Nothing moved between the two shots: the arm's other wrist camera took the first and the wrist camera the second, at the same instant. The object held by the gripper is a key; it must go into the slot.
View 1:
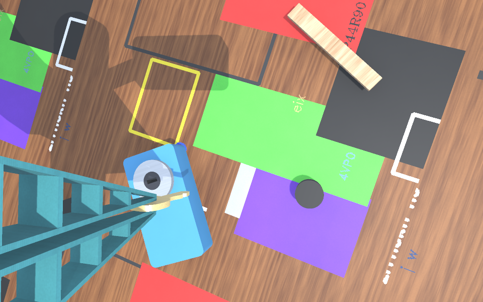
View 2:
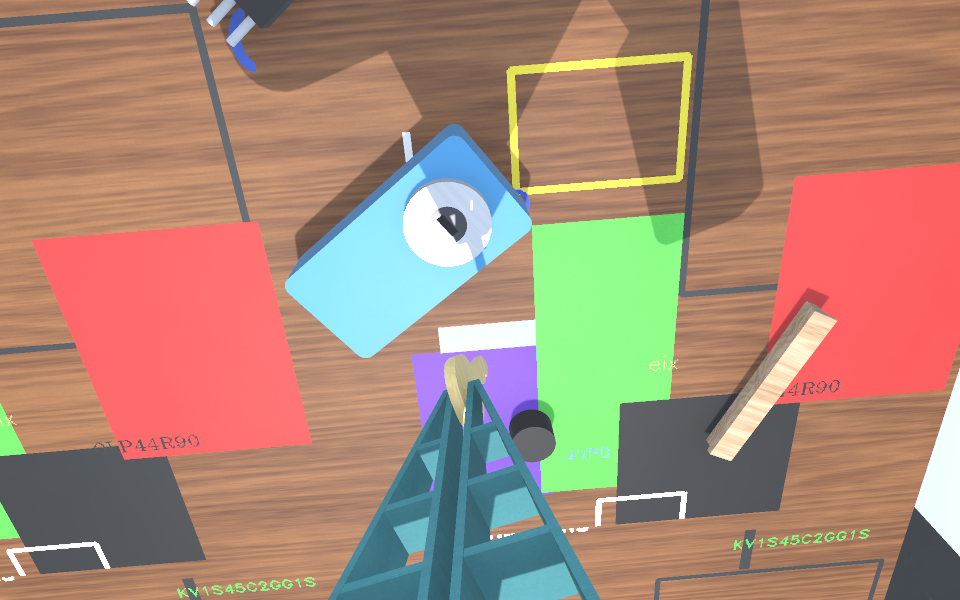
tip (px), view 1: [188, 192]
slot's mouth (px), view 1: [152, 180]
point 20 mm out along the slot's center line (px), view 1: [137, 182]
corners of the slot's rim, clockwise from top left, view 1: [146, 180], [156, 177], [157, 181], [147, 184]
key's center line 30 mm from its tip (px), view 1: [149, 203]
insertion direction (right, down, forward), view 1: [0.21, 0.02, 0.98]
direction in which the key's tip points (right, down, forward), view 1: [0.55, -0.07, 0.83]
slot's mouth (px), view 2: [447, 225]
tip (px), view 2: [483, 364]
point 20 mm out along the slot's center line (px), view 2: [447, 246]
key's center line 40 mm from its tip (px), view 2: [457, 402]
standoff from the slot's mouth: 0.0287 m
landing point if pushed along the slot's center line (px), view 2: [479, 323]
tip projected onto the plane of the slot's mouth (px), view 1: [203, 188]
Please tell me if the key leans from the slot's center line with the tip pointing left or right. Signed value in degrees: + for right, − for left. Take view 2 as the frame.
12
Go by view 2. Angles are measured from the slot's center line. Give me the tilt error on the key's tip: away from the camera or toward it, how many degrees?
Away from the camera, 18°
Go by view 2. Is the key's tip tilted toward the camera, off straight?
No.
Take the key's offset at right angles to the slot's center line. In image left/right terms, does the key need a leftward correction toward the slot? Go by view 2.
Yes
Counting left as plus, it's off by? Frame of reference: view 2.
-9.8 mm
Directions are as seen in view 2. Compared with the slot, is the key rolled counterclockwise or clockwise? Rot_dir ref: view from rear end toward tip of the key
clockwise
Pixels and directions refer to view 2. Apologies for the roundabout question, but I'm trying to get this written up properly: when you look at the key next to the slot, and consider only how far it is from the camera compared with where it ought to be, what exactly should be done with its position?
Move it closer to the camera
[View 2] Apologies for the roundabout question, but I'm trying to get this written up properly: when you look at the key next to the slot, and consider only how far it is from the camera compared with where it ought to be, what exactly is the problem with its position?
It's too far from the camera
